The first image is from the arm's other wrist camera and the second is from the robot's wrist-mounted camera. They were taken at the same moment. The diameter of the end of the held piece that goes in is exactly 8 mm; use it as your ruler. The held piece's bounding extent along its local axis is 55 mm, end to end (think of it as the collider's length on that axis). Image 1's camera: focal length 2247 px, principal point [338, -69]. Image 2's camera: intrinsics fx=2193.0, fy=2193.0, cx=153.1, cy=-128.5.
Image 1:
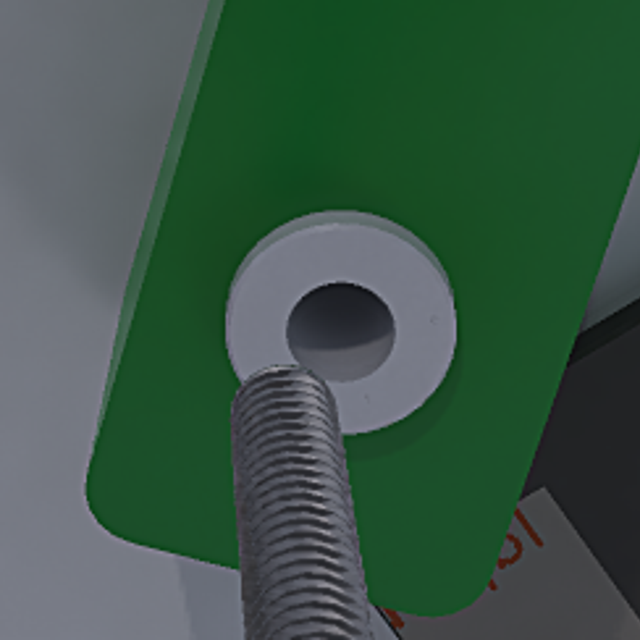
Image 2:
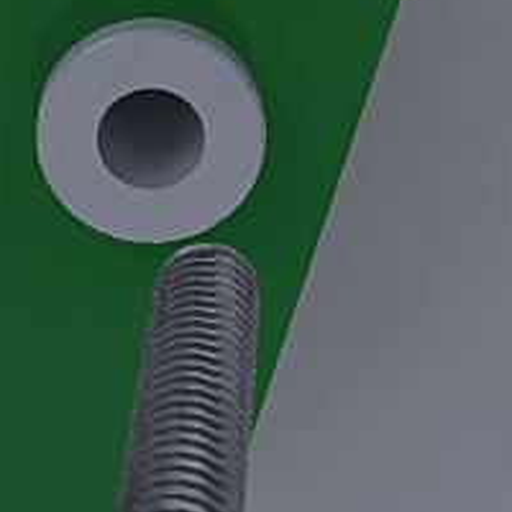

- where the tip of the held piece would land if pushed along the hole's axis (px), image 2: [202, 178]
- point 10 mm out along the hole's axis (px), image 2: [150, 188]
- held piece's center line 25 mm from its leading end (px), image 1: [305, 600]
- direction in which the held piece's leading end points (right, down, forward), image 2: [0.08, -0.27, 0.96]

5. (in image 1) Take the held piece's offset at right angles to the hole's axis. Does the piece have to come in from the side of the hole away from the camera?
No

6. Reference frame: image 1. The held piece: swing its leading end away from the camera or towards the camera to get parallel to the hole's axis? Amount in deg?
0°
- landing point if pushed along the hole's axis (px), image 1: [288, 293]
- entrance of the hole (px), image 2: [151, 139]
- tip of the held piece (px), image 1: [282, 410]
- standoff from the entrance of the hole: 20 mm

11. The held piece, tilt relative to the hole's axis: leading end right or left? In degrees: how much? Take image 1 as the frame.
left, 4°

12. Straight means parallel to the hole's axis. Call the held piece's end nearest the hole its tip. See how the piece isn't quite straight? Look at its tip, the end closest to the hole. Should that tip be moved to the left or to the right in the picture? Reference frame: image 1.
Right
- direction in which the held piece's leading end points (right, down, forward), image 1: [-0.08, -0.28, 0.96]
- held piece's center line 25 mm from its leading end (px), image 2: [186, 462]
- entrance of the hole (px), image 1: [340, 332]
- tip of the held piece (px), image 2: [208, 287]
